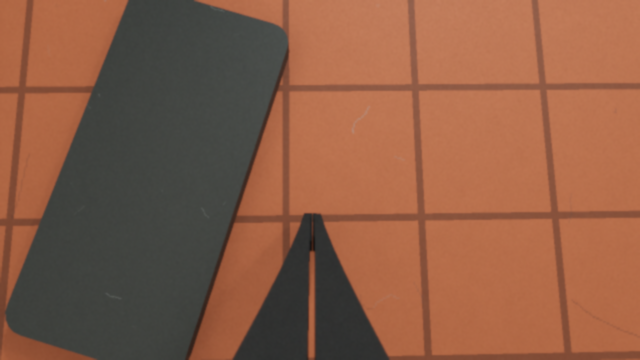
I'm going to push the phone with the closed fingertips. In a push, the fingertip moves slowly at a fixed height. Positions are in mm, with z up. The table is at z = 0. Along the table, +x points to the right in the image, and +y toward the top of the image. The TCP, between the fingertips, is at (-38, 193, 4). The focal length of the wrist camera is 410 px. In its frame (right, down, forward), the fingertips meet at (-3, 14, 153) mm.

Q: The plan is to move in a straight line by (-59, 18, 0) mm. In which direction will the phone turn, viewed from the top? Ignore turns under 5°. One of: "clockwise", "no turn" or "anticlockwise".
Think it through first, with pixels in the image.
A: The push goes from (312, 218) to (156, 169).
In the image, it goes mostly left.
The center of mass is at (158, 171).
The push's line passes through the center of mass.
Pushing left, through the center of mass, slides it with almost no turn.
Answer: no turn

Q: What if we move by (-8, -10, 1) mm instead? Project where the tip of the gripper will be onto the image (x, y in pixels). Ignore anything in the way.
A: (291, 246)
